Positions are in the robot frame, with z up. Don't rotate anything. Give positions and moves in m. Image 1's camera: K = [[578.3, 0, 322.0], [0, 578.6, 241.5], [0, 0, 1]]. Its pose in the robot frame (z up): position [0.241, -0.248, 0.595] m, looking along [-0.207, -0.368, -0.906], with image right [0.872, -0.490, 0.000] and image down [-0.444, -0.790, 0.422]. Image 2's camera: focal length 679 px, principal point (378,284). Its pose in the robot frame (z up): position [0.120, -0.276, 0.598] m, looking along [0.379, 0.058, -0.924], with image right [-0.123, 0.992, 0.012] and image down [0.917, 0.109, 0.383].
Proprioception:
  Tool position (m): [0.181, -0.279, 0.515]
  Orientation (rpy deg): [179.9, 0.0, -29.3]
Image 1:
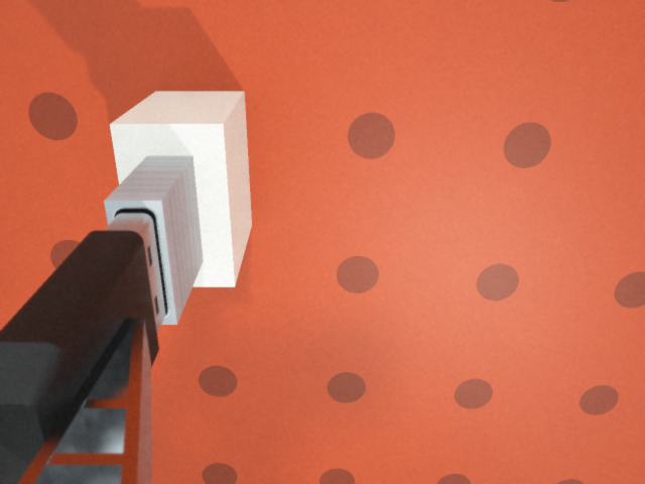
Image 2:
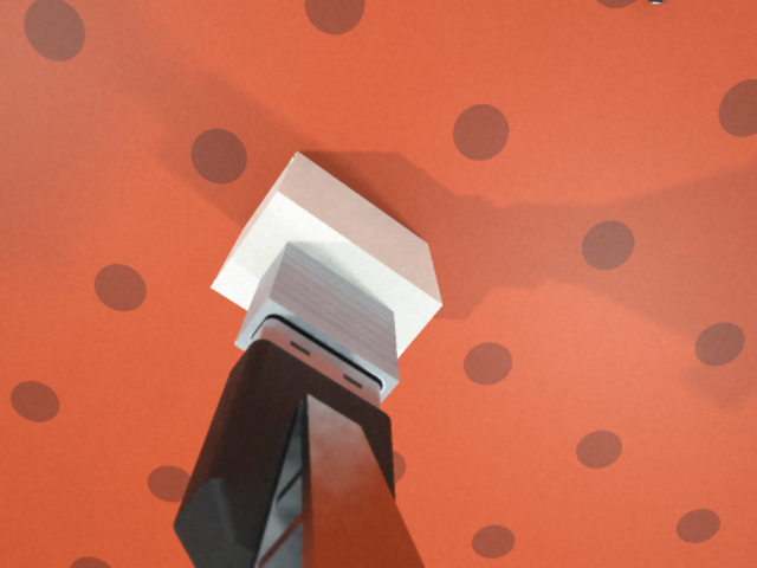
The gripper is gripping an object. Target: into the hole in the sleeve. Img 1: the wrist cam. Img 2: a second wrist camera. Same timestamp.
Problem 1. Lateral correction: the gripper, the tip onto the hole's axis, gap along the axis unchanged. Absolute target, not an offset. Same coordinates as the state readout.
[0.181, -0.279, 0.515]
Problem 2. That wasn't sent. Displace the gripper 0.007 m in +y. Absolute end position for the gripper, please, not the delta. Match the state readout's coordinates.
[0.181, -0.272, 0.515]
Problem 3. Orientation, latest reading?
[179.9, 0.0, -29.3]
